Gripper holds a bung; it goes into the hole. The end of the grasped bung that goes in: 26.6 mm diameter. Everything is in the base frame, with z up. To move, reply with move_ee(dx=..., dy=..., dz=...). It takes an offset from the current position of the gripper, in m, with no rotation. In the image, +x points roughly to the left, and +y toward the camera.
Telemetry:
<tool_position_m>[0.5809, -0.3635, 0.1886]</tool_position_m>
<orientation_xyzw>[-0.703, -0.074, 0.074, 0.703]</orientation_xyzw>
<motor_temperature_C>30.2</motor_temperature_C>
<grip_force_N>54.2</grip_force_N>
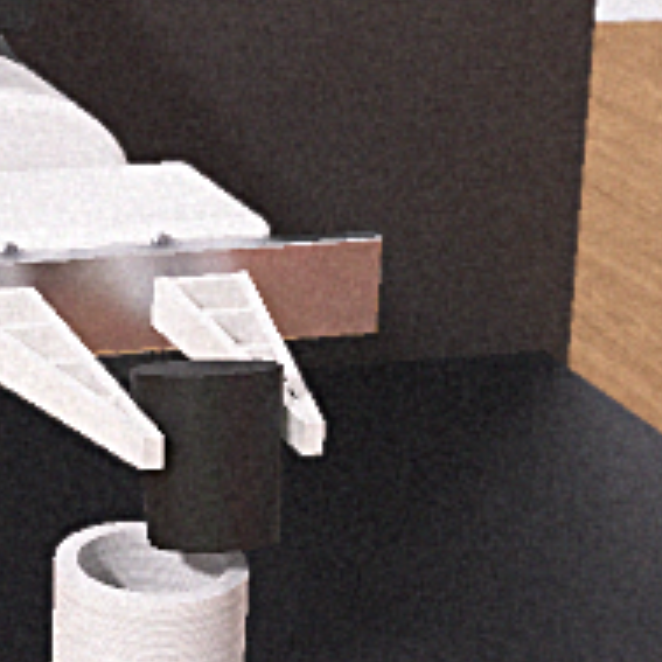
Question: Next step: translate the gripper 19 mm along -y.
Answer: move_ee(dx=0.0000, dy=-0.0190, dz=0.0000)
